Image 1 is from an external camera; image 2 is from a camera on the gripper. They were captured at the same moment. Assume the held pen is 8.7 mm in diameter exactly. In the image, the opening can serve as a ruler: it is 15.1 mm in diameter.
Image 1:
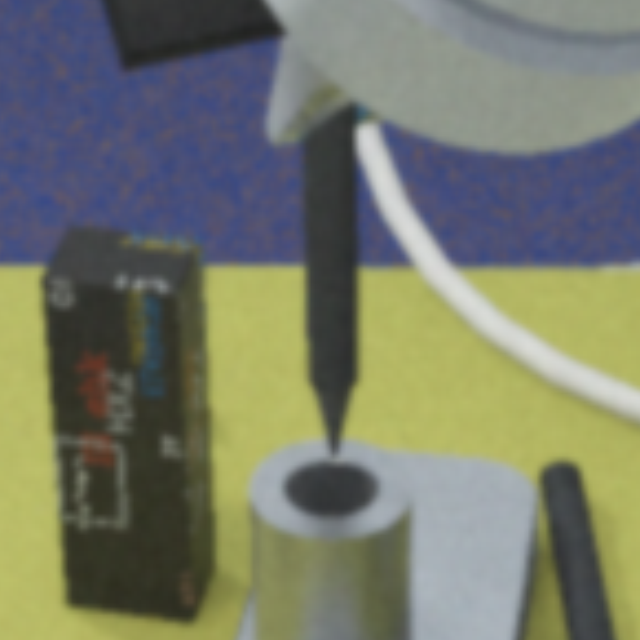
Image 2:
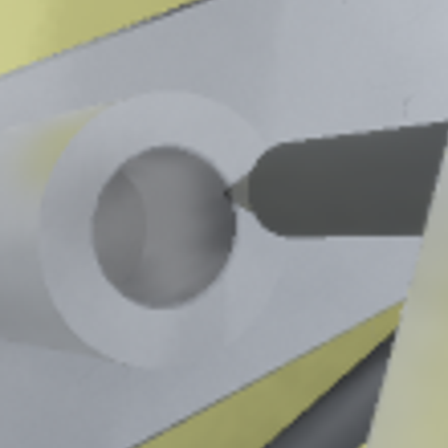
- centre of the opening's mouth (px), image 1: [331, 487]
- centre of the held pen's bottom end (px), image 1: [334, 457]
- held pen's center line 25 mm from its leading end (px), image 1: [332, 329]
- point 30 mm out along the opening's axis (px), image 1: [328, 333]
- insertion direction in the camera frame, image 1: [0.04, 0.87, 0.50]
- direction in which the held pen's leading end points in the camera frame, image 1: [0.04, 0.87, 0.50]
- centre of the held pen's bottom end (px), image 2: [227, 193]
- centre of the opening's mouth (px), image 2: [168, 226]
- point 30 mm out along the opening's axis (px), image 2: [289, 222]
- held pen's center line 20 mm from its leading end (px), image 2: [309, 187]
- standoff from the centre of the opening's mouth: 1.1 mm
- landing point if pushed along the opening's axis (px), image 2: [223, 194]
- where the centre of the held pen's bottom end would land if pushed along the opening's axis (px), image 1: [334, 462]

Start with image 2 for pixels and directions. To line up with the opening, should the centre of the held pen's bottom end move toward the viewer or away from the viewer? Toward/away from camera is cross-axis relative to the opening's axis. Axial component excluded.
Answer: toward

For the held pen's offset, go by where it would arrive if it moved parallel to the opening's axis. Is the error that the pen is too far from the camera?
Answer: Yes

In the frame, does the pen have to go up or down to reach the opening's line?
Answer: It has to go down in the frame.

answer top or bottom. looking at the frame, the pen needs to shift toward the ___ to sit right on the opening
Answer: bottom

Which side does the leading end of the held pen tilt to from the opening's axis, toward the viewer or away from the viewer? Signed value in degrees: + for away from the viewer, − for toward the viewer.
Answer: 0.0
